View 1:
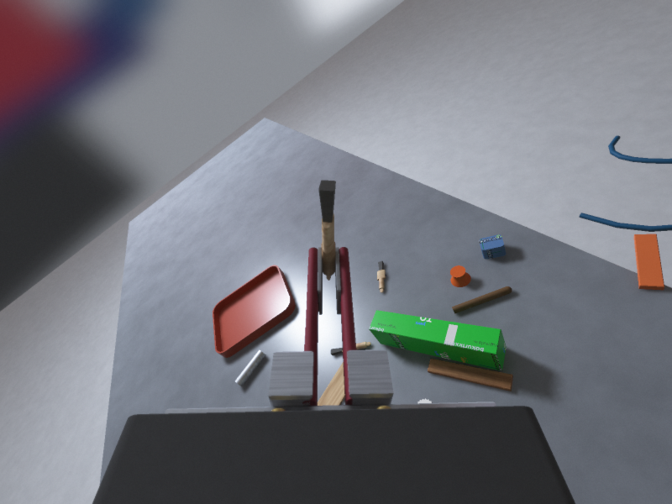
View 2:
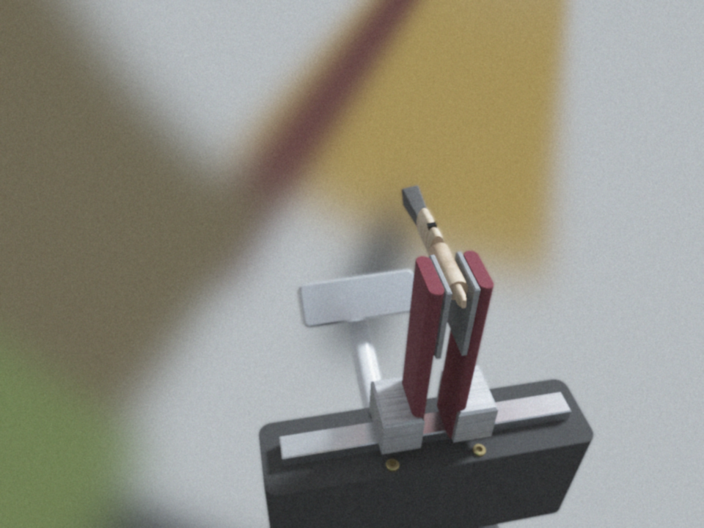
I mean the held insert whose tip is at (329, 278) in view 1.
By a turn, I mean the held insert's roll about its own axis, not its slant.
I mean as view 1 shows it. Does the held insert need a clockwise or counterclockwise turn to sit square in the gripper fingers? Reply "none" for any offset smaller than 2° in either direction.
counterclockwise
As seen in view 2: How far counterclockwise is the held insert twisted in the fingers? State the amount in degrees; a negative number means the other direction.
9
